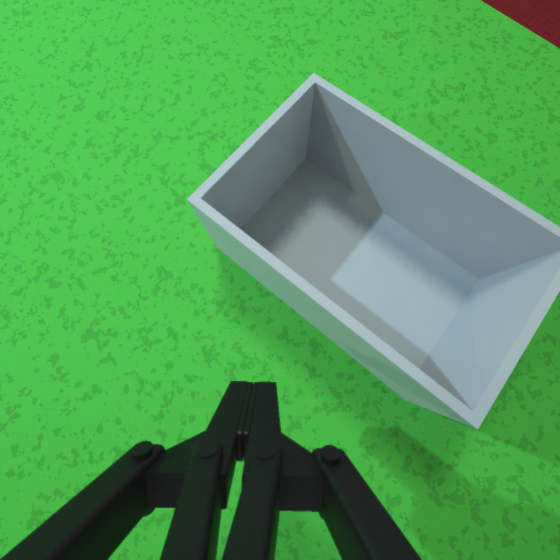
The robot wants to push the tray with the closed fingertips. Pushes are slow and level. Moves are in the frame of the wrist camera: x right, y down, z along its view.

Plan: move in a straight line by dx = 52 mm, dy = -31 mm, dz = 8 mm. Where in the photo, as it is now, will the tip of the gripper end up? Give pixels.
[387, 304]

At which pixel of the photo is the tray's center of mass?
[358, 250]

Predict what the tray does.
It slides, and turns counterclockwise by about 15° (seen from above).

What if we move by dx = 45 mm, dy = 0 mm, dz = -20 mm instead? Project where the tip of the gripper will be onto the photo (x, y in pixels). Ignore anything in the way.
[400, 420]

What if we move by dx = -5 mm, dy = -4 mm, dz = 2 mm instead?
[240, 378]

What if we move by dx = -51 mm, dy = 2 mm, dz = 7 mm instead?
[124, 391]

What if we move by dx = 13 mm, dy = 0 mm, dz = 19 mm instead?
[286, 375]
